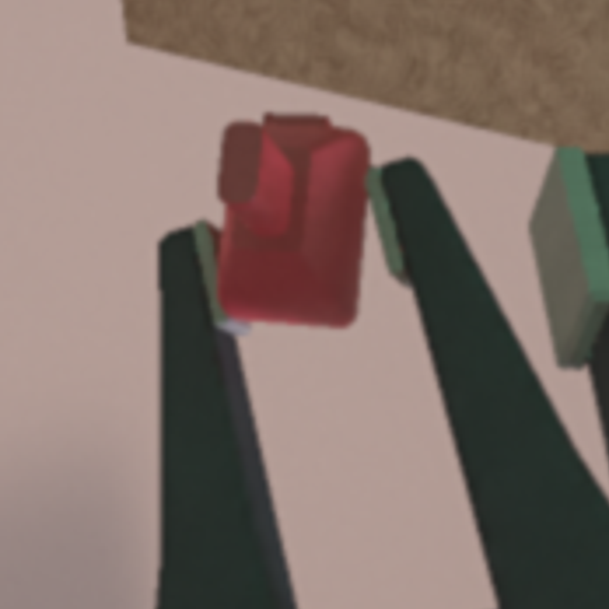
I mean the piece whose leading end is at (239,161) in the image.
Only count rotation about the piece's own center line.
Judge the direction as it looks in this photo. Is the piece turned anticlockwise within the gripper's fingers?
No
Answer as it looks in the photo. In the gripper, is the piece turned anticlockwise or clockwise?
Clockwise
